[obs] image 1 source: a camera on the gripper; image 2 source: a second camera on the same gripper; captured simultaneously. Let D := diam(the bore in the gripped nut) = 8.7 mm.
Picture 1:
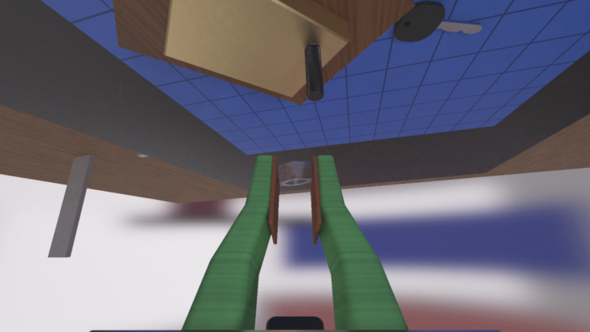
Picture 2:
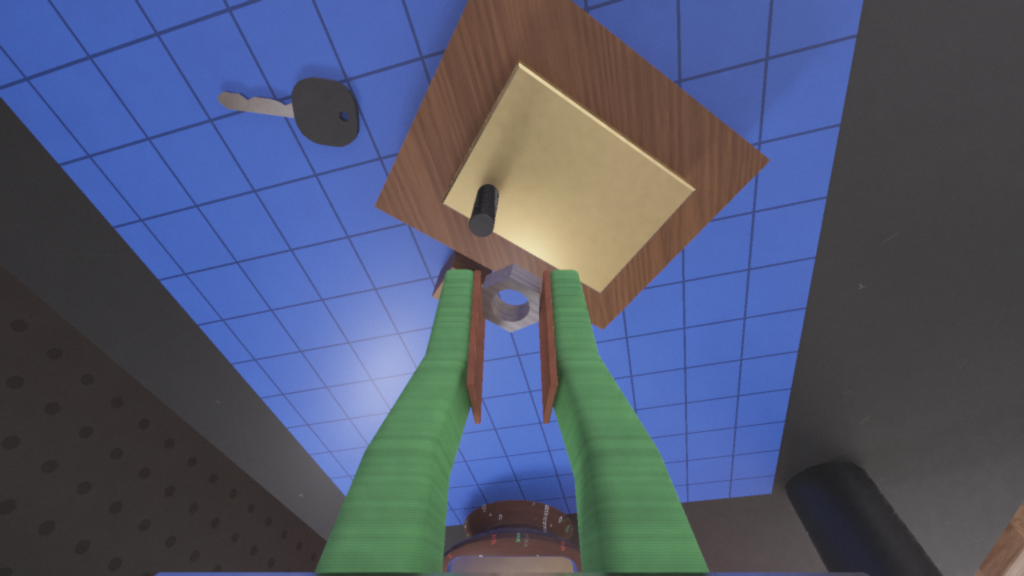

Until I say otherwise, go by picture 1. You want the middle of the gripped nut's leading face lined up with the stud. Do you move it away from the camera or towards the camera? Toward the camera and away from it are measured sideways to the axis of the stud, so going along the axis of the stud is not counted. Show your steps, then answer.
Picture 1: leading end at (293, 165), stud at (315, 96)
Picture 2: leading end at (514, 289), stud at (481, 226)
Let g be the gap along the axis, d the offset away from picture 1's camera, and s the offset to the right in picture 1
s ≈ -10.6 mm
In picture 1 it looks 26.2 mm out along the axis: 0.83 g + 0.55 d + 0.03 s = 26.2
In picture 2 it looks 12.9 mm out along the axis: 0.43 g - 0.86 d + 0.26 s = 12.9
Solving: g = 33.1 mm, d = -1.7 mm
Answer: away
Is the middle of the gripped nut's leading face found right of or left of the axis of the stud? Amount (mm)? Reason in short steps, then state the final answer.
Leading end at (293, 165), stud at (315, 96)
Gap along the axis ≈ 32.9 mm
Pushed straight on, it lands at (291, 95)
Its miss has a component of 23.5 px left
Scale that way ≈ 2.22 px/mm
Offset = 23.5 / 2.22 = 10.6 mm
Answer: left, 10.6 mm
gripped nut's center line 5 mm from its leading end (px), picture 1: (295, 177)
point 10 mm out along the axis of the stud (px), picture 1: (316, 116)
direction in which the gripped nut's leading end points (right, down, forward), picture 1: [-0.13, -0.96, 0.26]
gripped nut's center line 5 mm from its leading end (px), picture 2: (511, 301)
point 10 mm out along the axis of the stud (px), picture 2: (478, 241)
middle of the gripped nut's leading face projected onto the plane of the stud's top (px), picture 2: (516, 229)
